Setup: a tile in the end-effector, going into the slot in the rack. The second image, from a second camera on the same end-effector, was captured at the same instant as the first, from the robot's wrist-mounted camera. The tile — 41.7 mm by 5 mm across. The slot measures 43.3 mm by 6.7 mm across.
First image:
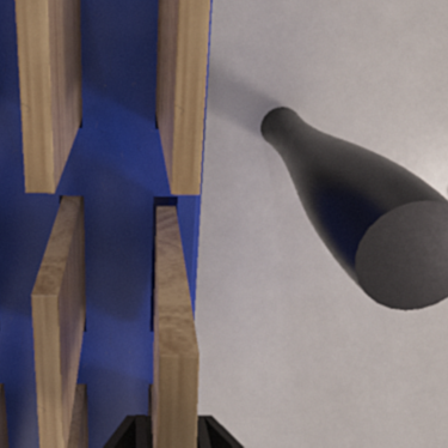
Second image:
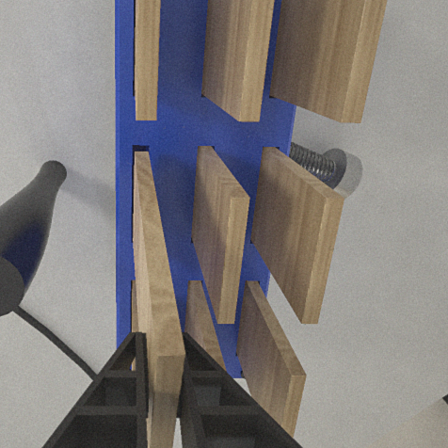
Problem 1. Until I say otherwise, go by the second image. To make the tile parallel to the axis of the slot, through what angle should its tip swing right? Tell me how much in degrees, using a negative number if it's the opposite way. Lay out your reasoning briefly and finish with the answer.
Tip at [140, 198]
50 mm back along its center line: [151, 302]
If it were straight, that would be at [143, 277]
The difference has a component of 6.5 px right
At about 3.75 px/mm, that's 6.5 / 3.75 = 1.7 mm
Its rear end leans asin(1.7 / 50) = 2° that way, so its tip points left
So: 2
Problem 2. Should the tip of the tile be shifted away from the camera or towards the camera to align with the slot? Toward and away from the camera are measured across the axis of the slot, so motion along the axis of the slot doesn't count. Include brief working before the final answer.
The second image: tip at [140, 198], slot at [139, 196]
The first image: tip at [164, 280], slot at [163, 267]
Let g be the gap along the axis, d the offset away from the second image's camera, and s the offset to the right in the second image
s ≈ 0.0 mm
In the second image it looks 1.0 mm out along the axis: 0.41 g + 0.91 d = 1.0
In the first image it looks 3.5 mm out along the axis: 0.5 g - 0.87 d - 0.06 s = 3.5
Solving: g = 5.0 mm, d = -1.2 mm
So: Away
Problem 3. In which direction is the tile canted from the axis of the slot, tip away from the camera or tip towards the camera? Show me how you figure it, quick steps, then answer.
If it were straight, the tile would be seen about 24° from end-on
It's seen about 34° from end-on
Its rear end leans 34 - 24 = 10° away from the camera, so its tip points towards the camera
So: Towards
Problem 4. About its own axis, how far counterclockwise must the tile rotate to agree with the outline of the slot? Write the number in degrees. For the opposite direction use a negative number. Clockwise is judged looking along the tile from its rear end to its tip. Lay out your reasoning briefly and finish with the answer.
Across its tip, its midline runs from [133, 198] to [146, 198]
Matched to the slot, that would run from [133, 198] to [146, 198]
So it's rolled about 0°
So: 0
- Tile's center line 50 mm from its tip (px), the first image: [169, 381]
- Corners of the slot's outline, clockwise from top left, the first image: [153, 196], [177, 196], [172, 332], [149, 332]
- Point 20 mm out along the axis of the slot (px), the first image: [167, 307]
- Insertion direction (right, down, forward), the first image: [-0.01, -0.32, 0.95]
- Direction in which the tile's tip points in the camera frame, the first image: [0.03, -0.15, 0.99]
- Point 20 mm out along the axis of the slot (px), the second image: [140, 219]
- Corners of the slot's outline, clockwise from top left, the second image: [132, 145], [149, 145], [146, 242], [131, 242]
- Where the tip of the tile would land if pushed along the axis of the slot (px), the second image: [139, 193]
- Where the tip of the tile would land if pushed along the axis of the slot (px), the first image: [163, 270]
